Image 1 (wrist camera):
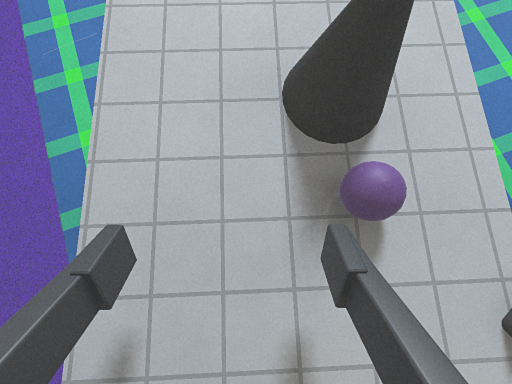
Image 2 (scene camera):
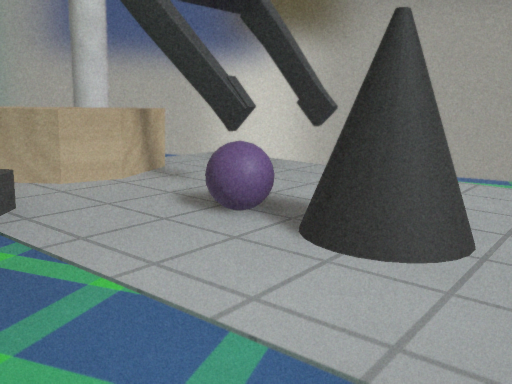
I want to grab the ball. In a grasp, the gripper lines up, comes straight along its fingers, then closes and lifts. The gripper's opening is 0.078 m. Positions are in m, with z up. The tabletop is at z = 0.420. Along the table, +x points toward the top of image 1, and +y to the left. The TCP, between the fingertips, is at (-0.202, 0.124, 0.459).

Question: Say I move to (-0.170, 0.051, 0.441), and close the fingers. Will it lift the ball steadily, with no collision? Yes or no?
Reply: Yes

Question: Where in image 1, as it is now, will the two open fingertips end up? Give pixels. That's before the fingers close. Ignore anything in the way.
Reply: (297, 179) and (447, 179)

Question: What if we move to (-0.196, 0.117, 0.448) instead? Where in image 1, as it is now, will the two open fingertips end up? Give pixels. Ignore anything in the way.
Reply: (158, 230) and (328, 229)

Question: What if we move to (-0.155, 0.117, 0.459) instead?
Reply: (158, 136) and (332, 136)

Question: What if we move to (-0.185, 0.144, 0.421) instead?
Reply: (132, 214) and (266, 214)
